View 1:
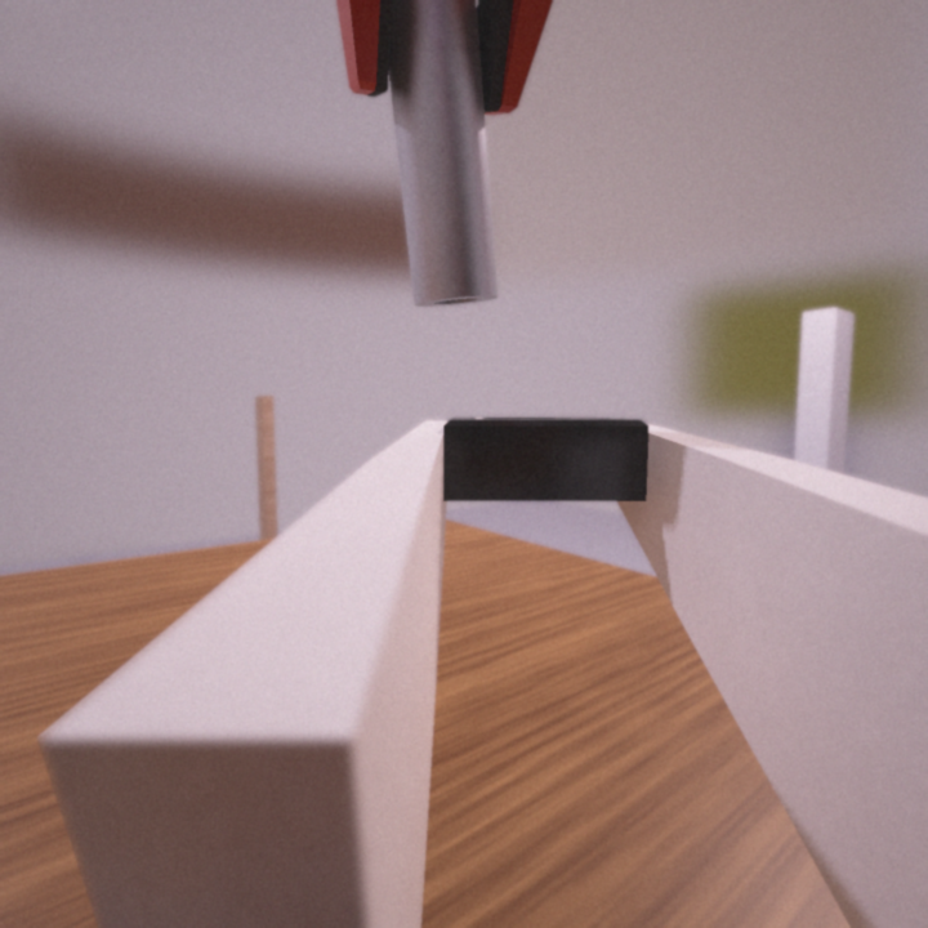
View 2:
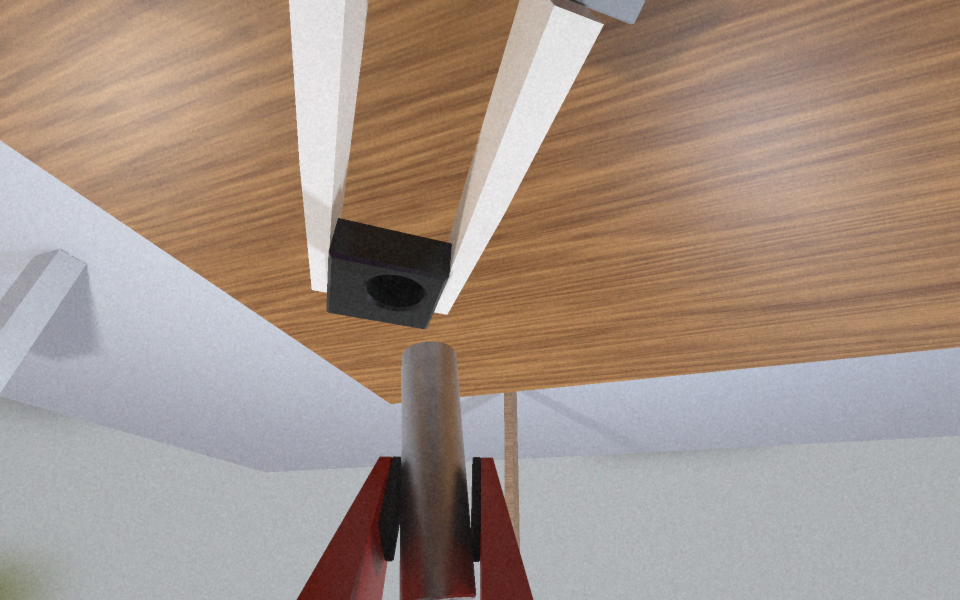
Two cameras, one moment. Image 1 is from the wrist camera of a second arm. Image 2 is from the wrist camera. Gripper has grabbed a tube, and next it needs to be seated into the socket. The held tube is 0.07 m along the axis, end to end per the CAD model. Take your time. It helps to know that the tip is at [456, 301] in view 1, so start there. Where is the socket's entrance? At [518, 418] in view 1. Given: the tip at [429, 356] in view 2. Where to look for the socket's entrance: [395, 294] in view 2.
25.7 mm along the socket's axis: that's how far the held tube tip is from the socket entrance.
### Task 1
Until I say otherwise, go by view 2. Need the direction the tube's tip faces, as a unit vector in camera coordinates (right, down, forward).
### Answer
[-0.11, -0.77, 0.63]
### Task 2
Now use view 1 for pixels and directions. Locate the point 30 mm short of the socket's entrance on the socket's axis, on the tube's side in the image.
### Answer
[519, 286]
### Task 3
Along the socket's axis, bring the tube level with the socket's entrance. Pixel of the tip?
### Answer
[456, 418]
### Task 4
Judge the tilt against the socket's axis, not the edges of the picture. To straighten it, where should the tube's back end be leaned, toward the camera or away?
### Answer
It should be leaned away from the camera.
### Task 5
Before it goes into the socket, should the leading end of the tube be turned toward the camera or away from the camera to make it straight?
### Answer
toward
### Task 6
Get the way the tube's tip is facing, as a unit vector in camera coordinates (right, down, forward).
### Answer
[0.09, 0.97, 0.22]
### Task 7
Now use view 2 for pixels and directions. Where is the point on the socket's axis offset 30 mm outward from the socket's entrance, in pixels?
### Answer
[383, 367]
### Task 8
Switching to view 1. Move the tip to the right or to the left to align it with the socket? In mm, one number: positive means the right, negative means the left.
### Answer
+14.2
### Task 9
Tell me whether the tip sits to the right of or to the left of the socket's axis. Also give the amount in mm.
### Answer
left, 14.2 mm
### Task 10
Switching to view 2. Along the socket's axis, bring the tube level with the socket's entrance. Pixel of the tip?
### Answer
[435, 295]
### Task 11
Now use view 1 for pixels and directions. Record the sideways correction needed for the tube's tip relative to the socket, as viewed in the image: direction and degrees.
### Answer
Left, 5°
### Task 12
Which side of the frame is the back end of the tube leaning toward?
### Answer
Left
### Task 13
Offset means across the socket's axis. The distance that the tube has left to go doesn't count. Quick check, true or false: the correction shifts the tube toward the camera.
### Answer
False
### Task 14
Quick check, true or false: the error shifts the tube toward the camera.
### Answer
True
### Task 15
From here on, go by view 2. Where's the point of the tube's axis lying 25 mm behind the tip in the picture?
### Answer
[431, 426]
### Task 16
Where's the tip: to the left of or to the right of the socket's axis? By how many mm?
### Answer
right, 14.9 mm
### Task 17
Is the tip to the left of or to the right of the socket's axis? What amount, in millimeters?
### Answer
right, 14.9 mm
